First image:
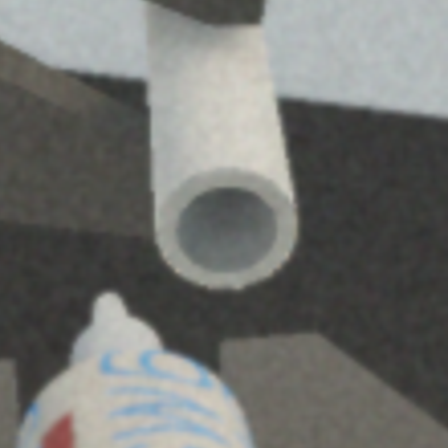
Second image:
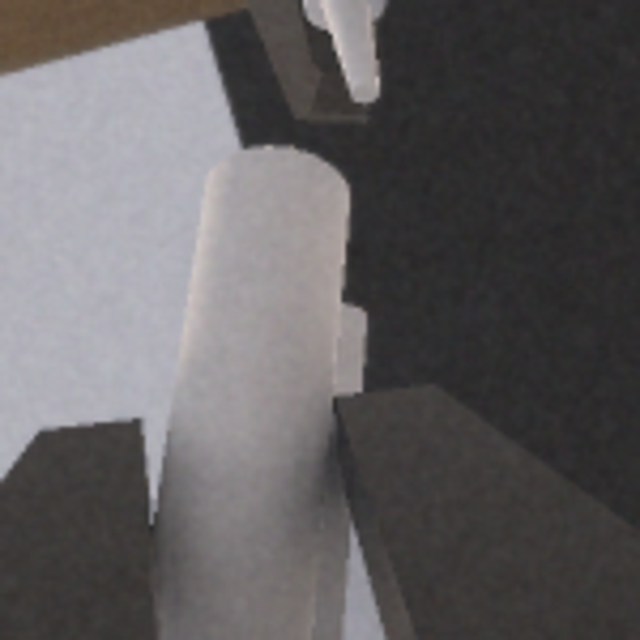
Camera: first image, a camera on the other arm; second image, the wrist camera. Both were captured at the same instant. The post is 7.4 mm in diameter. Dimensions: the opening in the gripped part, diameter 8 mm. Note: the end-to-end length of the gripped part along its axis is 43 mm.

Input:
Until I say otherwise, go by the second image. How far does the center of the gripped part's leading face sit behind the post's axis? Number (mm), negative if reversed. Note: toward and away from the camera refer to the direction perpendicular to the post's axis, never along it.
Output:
7.6
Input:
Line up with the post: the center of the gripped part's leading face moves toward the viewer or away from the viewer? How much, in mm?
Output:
7.6 mm toward
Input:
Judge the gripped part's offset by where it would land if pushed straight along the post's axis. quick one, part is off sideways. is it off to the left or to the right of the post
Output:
to the left
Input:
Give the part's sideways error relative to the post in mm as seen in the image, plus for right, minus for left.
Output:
-7.9 mm
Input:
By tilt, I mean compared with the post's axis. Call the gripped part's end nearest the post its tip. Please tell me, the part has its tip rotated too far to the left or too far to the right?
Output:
Too far to the right.
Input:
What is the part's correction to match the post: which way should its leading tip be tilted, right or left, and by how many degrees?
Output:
Left, 13 degrees
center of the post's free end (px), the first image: (108, 307)
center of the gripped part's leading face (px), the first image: (226, 230)
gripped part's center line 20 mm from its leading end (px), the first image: (212, 109)
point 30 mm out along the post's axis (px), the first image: (88, 185)
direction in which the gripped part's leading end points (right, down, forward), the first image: [0.01, 0.42, -0.91]
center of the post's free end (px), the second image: (365, 93)
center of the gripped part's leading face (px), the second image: (278, 190)
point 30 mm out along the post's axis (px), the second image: (440, 434)
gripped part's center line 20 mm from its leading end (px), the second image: (250, 413)
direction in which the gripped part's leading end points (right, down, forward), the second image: [0.10, -0.73, 0.67]
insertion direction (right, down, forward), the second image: [-0.12, -0.71, 0.70]
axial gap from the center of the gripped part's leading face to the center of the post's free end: 1.3 mm
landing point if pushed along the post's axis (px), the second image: (276, 177)
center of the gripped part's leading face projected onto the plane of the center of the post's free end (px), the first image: (229, 236)
